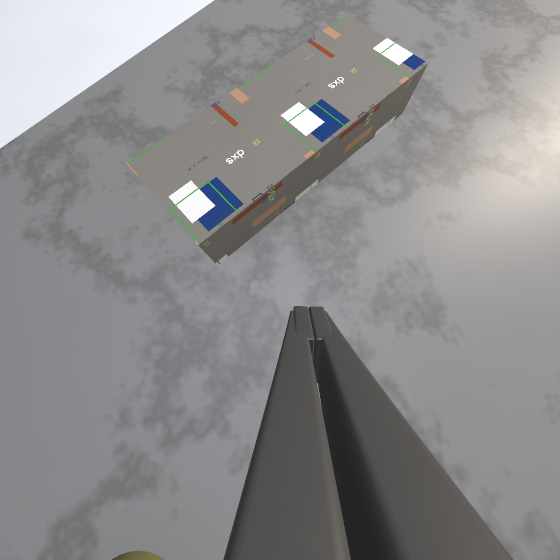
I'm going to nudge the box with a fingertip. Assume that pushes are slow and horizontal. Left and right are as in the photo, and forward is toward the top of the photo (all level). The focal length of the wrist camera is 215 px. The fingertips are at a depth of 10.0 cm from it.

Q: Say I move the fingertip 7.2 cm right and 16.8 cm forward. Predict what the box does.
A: It slides, and turns counterclockwise by about 10° (seen from above).
